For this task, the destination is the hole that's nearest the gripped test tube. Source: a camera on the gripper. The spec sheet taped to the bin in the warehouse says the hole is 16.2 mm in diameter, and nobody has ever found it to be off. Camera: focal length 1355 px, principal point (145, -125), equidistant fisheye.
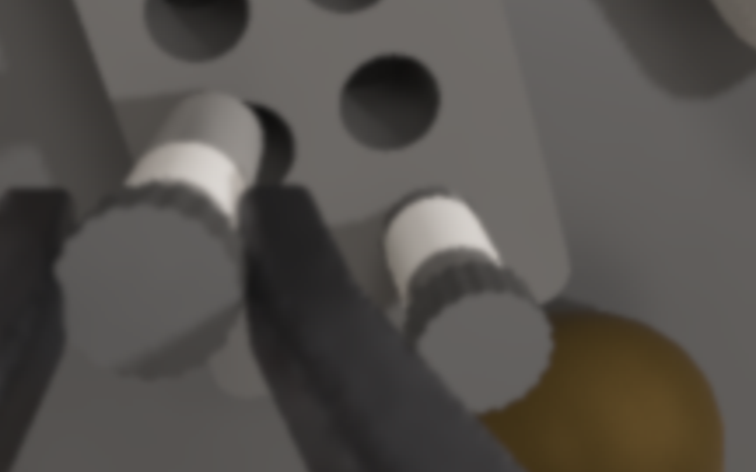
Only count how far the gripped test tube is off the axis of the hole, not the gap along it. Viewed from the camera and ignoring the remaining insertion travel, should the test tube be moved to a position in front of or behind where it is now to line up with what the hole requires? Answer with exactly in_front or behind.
behind
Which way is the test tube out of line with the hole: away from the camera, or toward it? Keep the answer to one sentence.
It is out of line toward the camera.
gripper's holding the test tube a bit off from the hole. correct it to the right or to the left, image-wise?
to the right
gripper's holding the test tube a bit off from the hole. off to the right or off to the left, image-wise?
to the left
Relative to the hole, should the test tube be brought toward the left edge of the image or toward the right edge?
It should be brought toward the right edge.
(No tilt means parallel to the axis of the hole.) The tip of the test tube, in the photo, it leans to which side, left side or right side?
right
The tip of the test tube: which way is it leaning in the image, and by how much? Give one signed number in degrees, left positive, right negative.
-6°
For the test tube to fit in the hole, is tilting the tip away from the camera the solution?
No
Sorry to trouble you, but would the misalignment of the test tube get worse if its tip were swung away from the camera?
Yes
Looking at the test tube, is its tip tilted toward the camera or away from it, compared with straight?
away
